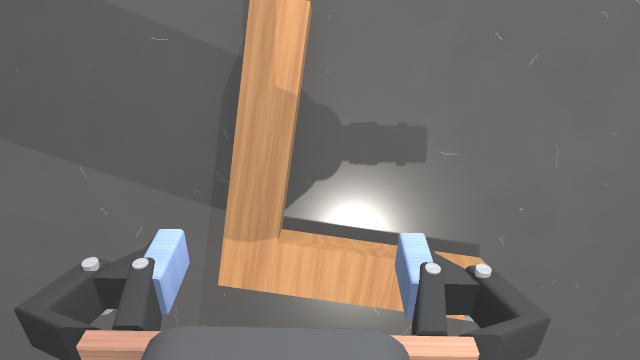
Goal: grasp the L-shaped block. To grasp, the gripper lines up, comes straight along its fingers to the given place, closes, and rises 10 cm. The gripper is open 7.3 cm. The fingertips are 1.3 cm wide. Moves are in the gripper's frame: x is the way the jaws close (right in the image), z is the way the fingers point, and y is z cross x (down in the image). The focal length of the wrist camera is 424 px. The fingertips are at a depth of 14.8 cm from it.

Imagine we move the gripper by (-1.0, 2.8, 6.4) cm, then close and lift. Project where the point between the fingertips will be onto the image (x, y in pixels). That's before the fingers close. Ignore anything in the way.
(281, 210)

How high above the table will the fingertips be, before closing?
1.1 cm

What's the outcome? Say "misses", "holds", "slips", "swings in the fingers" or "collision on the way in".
holds

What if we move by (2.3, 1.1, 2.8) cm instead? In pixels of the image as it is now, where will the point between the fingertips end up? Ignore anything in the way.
(352, 226)

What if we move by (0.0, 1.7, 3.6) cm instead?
(298, 226)

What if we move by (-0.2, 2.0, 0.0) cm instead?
(286, 290)

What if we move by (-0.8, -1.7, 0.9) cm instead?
(268, 192)
